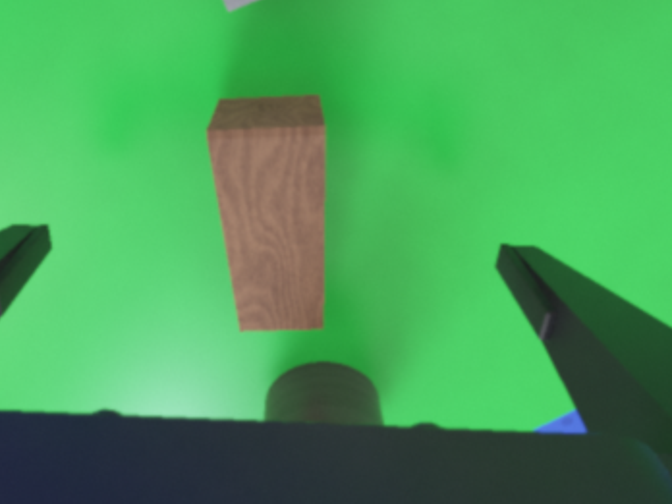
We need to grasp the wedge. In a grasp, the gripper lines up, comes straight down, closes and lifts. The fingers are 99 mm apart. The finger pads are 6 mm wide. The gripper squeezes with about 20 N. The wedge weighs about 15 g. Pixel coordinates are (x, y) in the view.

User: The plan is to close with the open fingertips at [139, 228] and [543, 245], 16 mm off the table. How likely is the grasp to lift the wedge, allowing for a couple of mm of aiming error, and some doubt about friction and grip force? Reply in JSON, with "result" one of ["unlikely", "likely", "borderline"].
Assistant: {"result": "borderline"}
